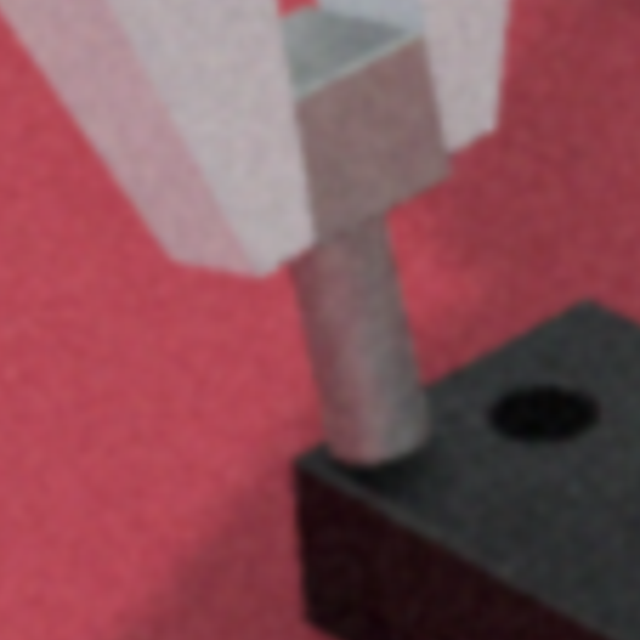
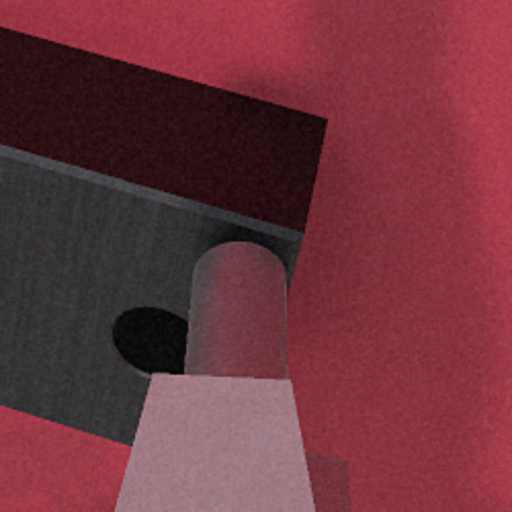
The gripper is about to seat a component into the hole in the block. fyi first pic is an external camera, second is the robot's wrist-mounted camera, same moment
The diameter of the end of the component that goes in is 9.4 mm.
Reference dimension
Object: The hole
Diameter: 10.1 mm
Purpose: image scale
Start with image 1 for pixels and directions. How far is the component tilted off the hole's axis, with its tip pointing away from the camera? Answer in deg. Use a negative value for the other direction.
-6.9
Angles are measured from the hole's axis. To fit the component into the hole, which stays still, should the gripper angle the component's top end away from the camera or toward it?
Angle the top end 6.9 degrees toward the camera.
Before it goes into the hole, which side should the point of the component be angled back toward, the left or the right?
It should be angled back toward the left.
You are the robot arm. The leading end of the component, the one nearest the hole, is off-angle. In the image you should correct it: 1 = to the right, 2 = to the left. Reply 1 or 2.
2
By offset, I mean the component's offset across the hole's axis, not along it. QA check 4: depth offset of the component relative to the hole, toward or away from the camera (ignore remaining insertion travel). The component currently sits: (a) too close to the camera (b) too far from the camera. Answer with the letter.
a
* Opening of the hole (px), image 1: [543, 412]
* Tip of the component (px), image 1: [379, 436]
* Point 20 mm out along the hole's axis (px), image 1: [535, 218]
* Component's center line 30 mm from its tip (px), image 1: [312, 128]
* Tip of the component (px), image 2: [239, 277]
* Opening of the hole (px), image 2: [156, 344]
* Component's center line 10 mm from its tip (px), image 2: [236, 364]
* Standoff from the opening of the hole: 1 mm
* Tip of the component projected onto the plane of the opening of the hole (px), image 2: [241, 269]
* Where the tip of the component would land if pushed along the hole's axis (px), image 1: [380, 446]
